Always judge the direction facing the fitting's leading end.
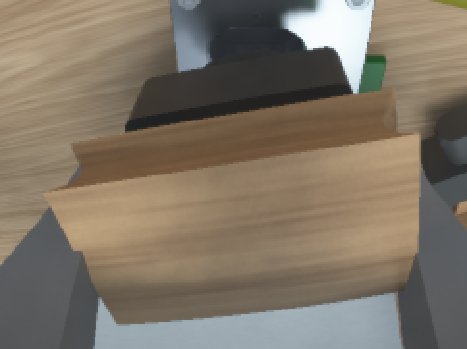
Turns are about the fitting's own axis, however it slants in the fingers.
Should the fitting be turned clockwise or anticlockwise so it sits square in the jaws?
Anticlockwise
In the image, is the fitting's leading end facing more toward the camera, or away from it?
Away
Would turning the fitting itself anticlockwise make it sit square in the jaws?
Yes
